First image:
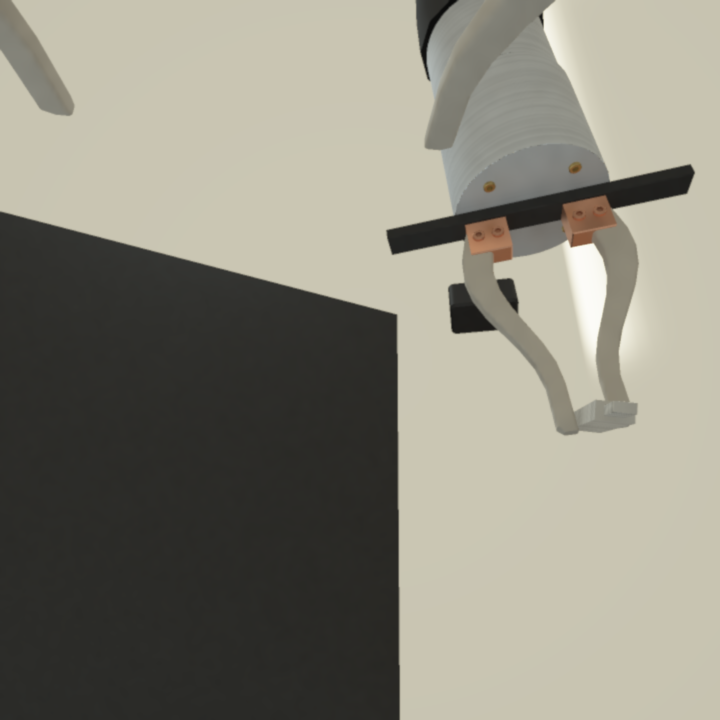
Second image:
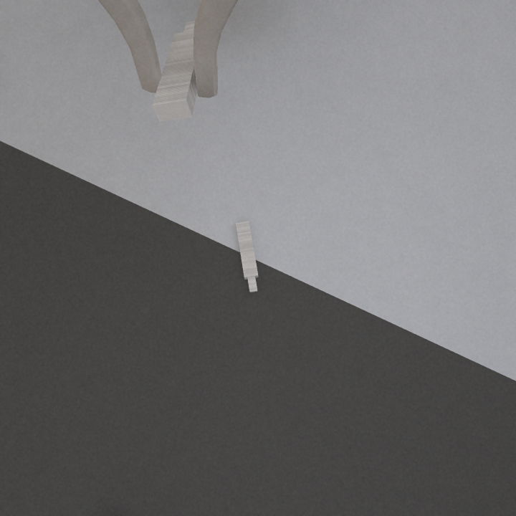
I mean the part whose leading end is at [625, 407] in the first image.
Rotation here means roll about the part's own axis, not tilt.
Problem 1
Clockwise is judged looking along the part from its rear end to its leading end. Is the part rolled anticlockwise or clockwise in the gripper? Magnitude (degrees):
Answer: 15 degrees anticlockwise
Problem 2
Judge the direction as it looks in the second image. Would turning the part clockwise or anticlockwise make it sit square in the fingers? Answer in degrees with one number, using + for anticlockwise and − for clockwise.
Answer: -15
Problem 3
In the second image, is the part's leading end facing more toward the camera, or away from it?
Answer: away
